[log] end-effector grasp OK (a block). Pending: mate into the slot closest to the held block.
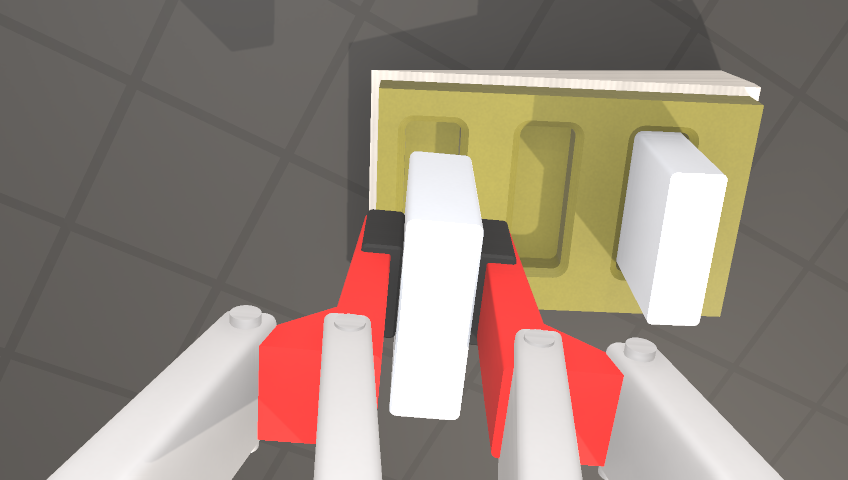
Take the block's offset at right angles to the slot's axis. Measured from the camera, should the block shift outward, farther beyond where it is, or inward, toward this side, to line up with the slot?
Outward
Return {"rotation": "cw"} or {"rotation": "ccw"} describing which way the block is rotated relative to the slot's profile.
{"rotation": "cw"}
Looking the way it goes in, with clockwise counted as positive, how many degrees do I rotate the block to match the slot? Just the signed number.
-3
